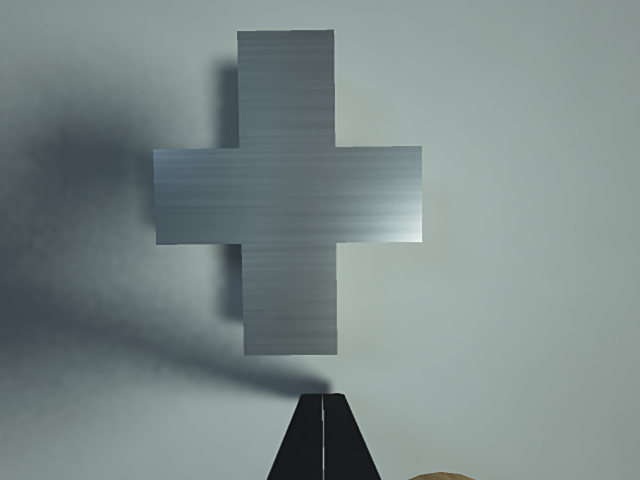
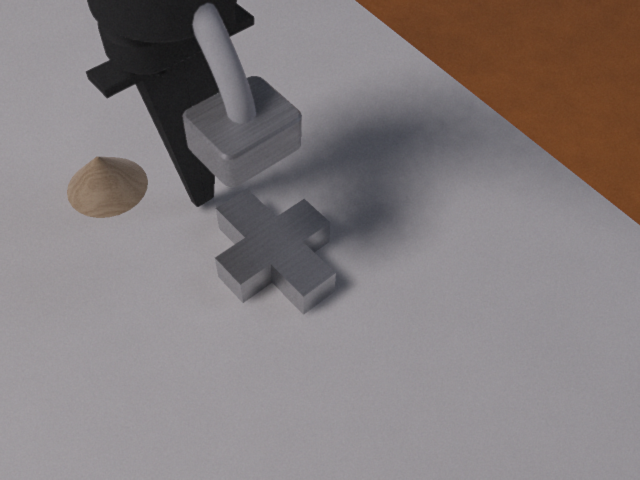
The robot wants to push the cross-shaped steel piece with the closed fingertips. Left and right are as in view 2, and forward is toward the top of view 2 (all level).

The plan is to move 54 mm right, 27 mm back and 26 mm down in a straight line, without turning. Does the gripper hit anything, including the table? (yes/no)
yes
